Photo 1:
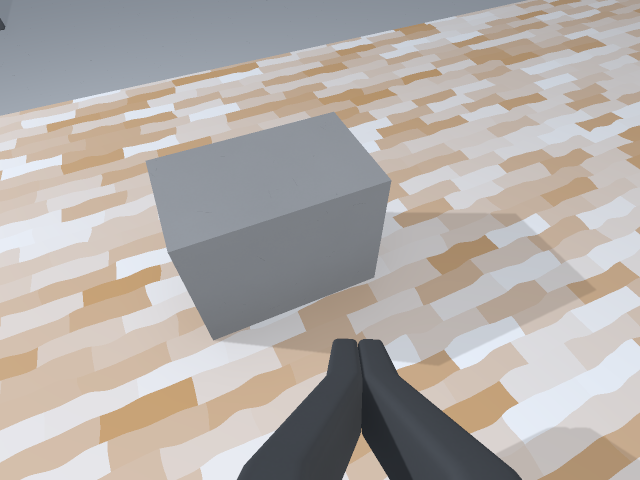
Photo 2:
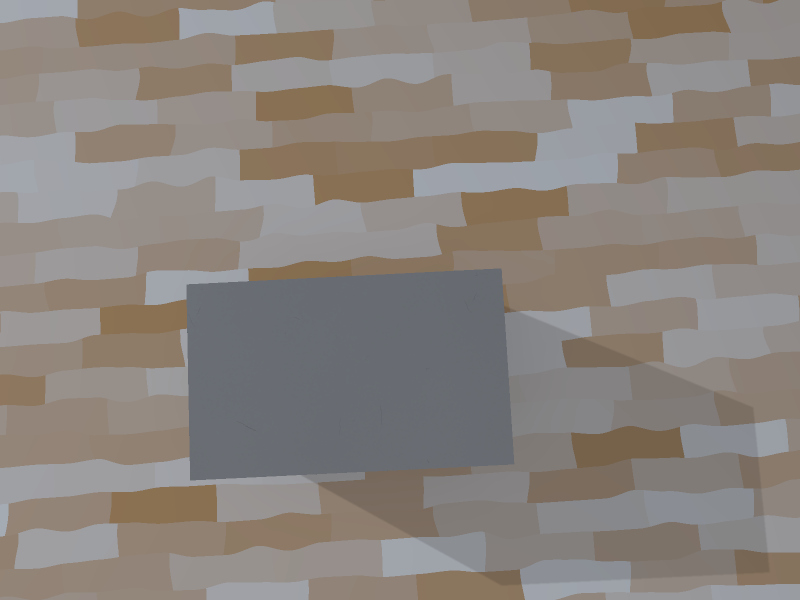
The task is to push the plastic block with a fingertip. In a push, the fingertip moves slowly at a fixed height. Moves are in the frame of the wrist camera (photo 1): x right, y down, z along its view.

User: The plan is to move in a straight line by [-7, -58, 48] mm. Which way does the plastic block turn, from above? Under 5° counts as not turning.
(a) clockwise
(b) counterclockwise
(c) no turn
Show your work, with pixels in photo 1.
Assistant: The push goes from [357, 368] to [332, 208].
In photo 1, it goes mostly up.
The center of mass is at [273, 226]. Projected to the push's height, it's at [270, 204].
The push's line passes right of the center of mass.
Pushing up, right of the center of mass, turns it counterclockwise.
Answer: b
